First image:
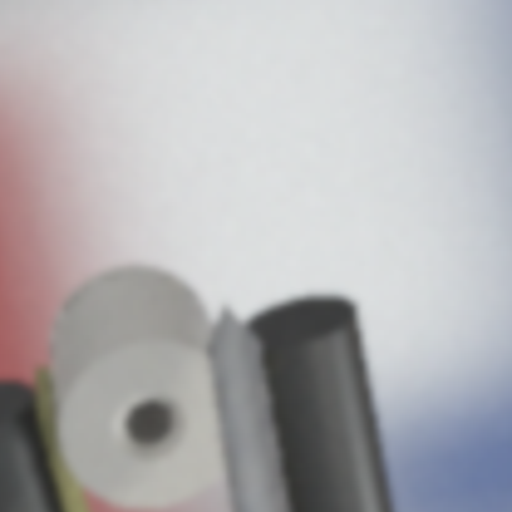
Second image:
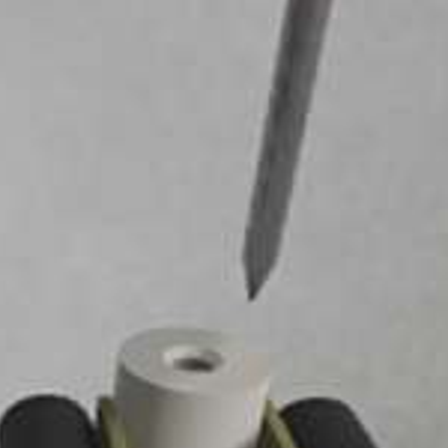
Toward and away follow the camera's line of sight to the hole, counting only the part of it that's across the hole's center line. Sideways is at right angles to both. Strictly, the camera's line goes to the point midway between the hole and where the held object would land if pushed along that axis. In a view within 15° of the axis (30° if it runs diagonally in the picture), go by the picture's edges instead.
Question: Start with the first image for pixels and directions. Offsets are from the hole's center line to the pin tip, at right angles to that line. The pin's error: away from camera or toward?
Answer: Toward the camera.

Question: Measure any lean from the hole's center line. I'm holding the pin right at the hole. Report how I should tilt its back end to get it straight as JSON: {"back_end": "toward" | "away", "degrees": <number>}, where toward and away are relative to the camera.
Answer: {"back_end": "toward", "degrees": 14}

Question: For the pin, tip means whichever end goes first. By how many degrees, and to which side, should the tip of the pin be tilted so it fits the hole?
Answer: 5° to the left

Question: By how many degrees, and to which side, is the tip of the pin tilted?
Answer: 5° to the right

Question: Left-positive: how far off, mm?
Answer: -10.2 mm
